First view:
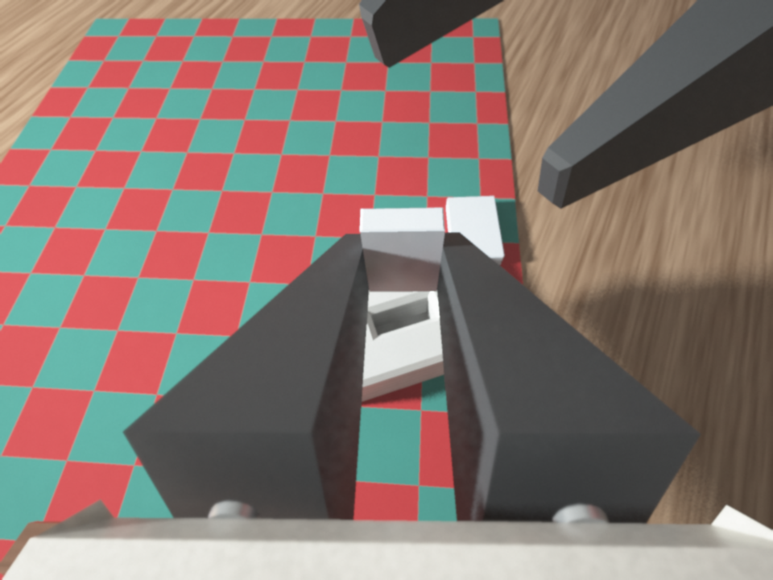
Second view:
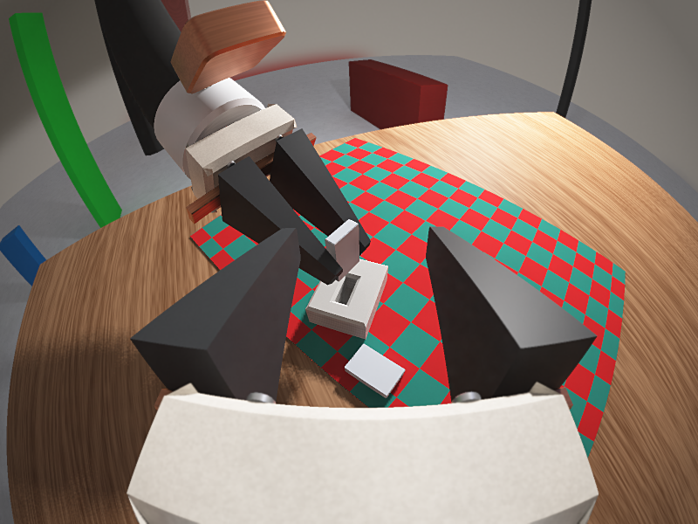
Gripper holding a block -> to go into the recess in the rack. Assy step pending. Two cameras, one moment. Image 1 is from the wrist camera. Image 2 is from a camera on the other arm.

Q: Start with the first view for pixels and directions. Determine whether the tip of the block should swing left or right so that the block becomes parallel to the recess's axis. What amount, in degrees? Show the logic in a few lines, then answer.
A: Tip at (402,282)
20 mm back along its center line: (402,242)
If it were straight, that would be at (402,242)
The difference has a component of 0.0 px left
At about 4.11 px/mm, that's 0.0 / 4.11 = 0.0 mm
Its tail end leans asin(0.0 / 20) = 0° that way
So: 0 degrees
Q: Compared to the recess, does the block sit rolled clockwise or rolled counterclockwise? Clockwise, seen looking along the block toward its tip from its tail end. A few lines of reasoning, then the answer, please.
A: Across its tip, its midline runs from (370,282) to (435,282)
Matched to the recess, that would run from (371,292) to (433,273)
So it's rolled about 18° clockwise
So: Clockwise
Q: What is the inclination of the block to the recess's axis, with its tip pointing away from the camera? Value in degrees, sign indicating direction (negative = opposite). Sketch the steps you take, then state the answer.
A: Tip at (402,282)
20 mm back along its center line: (402,242)
If it were straight, that would be at (402,242)
The difference has a component of 0.0 px closer to the camera
At about 3.41 px/mm, that's 0.0 / 3.41 = 0.0 mm
Its tail end leans asin(0.0 / 20) = 0° that way
So: 0
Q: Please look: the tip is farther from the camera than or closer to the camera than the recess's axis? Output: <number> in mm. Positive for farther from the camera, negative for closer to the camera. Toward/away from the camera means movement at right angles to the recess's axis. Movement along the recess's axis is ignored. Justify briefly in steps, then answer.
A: The first view: tip at (402,282), recess at (403,313)
The second view: tip at (345,269), recess at (346,288)
Let g be the gap along the axis, d the offset away from the first view's camera, and s the offset to the right in the first view
s ≈ -0.1 mm
In the first view it looks 8.7 mm out along the axis: 0.42 g + 0.91 d = 8.7
In the second view it looks 11.0 mm out along the axis: 0.59 g - 0.55 d - 0.59 s = 11.0
Solving: g = 19.2 mm, d = 0.7 mm
So: 0.7
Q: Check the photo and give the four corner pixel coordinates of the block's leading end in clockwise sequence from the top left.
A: (370,273), (435,272), (436,292), (369,292)
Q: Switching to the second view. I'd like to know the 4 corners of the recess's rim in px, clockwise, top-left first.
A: (345,274), (357,277), (346,303), (334,299)
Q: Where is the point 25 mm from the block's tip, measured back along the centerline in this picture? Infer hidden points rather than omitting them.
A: (342,237)
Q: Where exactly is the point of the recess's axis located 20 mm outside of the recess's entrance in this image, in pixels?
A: (344,267)
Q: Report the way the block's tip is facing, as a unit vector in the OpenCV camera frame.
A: [0.04, 0.65, 0.76]
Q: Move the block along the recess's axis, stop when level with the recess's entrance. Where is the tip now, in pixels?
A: (346,288)
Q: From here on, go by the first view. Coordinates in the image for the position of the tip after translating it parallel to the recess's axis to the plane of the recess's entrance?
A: (403,311)
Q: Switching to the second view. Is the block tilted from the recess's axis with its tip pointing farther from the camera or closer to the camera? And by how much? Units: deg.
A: 0 degrees
